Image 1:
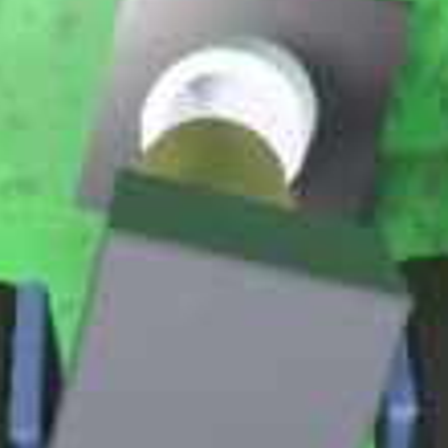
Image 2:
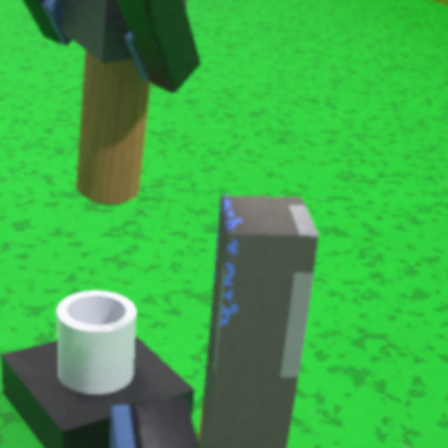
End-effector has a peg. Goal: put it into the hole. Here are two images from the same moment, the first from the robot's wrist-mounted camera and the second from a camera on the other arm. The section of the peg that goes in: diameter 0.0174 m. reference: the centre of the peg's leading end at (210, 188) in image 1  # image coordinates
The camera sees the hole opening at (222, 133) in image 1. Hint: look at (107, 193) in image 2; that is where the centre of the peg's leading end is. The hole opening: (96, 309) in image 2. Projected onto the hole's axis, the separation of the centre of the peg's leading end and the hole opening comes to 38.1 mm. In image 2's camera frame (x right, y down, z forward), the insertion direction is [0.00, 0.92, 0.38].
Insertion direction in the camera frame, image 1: [0.11, -0.02, 0.99]
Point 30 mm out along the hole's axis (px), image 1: (191, 175)
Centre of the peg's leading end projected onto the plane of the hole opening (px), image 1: (246, 133)
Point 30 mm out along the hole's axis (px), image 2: (98, 216)
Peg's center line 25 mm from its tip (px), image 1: (213, 254)
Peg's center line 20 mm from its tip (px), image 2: (112, 127)
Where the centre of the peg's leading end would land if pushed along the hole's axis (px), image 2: (104, 313)
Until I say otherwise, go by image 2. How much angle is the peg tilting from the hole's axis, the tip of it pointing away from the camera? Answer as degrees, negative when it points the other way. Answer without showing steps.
8
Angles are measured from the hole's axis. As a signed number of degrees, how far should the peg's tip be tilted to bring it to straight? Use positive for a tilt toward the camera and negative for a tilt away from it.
+8°
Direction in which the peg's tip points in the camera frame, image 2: [-0.05, 0.86, 0.51]
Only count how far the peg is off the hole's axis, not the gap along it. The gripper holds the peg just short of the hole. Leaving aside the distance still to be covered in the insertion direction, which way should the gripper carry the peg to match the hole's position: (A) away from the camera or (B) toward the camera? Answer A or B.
A
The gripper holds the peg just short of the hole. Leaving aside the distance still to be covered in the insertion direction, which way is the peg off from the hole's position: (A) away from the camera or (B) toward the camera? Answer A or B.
B
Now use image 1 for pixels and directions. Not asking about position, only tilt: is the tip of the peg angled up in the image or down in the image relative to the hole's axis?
Up
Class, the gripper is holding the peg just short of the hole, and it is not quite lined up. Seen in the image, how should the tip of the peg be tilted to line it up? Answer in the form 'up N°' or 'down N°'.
down 3°
